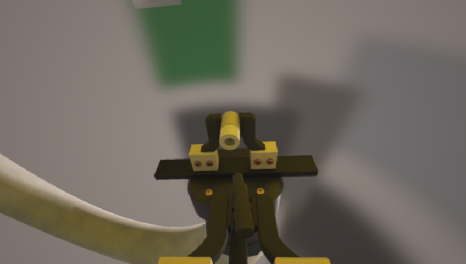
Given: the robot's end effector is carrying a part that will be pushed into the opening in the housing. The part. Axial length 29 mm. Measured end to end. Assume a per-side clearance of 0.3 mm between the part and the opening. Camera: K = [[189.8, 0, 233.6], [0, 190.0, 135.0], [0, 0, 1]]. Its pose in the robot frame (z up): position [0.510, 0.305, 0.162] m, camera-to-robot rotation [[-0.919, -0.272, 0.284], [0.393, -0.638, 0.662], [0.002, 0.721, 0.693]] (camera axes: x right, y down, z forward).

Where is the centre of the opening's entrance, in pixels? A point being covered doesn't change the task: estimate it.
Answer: [229, 142]
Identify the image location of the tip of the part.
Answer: [237, 176]
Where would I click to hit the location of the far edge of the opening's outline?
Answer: [229, 146]
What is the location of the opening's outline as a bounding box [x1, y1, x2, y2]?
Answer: [224, 138, 234, 146]
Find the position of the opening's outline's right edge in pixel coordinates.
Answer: [234, 142]
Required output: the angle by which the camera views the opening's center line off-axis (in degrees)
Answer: 41°
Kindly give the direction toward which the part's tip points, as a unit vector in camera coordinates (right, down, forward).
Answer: [-0.08, -0.53, 0.85]
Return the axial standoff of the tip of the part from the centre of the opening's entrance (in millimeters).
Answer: 13.2 mm
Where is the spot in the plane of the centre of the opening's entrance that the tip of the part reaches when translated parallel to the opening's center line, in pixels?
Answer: [237, 157]
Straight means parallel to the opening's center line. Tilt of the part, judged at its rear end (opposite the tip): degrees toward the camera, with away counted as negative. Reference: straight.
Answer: 7°
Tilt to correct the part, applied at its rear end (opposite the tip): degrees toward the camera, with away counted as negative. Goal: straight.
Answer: -7°
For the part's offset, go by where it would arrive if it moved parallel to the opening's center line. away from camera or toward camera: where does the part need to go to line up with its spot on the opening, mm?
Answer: toward camera, 10.6 mm
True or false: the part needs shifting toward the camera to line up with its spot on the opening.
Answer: True
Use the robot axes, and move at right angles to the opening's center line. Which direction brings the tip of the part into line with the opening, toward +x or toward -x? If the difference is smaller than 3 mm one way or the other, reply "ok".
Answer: +x
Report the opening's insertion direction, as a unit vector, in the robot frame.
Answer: [0.38, 0.92, 0.10]
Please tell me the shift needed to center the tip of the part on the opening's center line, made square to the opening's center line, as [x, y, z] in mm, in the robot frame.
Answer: [4.5, -0.7, -10.6]
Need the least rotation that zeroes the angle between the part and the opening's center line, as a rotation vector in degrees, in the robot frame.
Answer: [-6, 2, 5]
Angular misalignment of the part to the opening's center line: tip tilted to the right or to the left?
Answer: Left
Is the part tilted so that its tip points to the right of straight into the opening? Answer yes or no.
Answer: no
